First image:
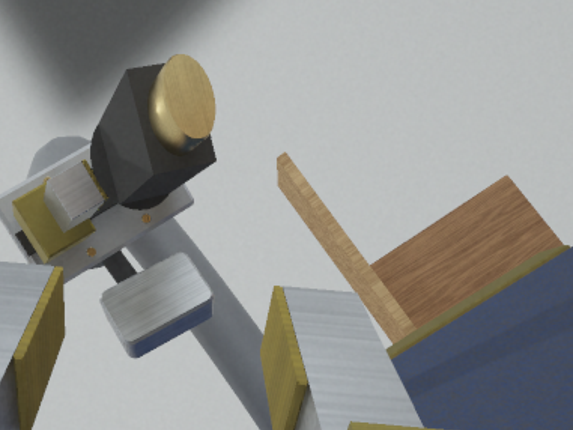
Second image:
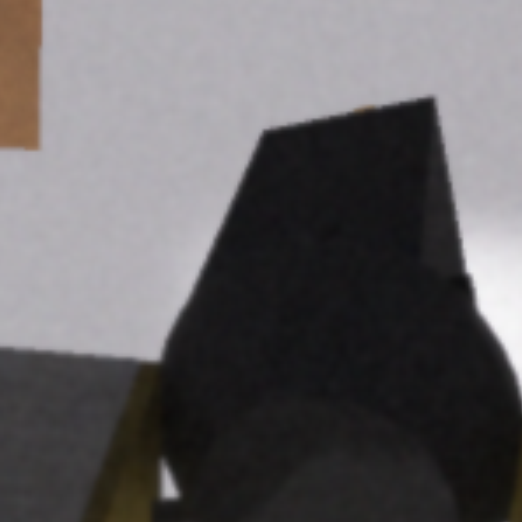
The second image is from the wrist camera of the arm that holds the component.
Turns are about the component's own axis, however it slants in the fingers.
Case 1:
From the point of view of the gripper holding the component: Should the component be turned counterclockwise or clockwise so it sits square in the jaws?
clockwise
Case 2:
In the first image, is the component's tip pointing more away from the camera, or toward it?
toward
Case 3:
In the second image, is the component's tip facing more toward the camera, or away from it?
away
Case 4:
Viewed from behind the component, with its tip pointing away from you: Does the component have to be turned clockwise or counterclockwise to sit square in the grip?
clockwise
